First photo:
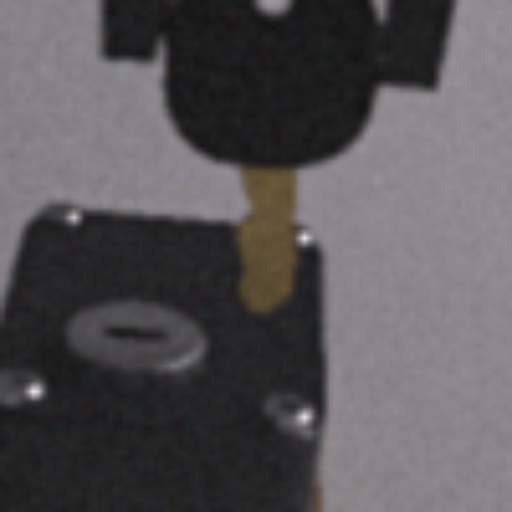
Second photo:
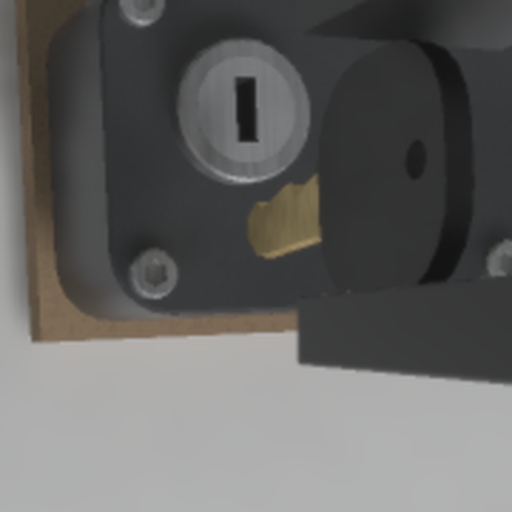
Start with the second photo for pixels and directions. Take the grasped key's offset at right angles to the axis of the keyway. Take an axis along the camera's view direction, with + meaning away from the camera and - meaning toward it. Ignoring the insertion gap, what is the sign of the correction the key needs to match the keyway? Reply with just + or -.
+
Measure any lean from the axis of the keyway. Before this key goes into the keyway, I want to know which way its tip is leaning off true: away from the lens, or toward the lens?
Toward the lens
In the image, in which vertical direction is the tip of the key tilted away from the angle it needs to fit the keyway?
Down
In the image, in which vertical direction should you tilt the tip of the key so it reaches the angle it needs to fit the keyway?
Up
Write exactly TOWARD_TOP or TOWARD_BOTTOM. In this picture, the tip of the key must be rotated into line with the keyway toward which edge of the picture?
TOWARD_TOP
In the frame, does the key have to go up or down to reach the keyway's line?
It has to go up in the frame.
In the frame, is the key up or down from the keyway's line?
It's down from the line in the frame.
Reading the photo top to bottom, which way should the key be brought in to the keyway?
Toward the top
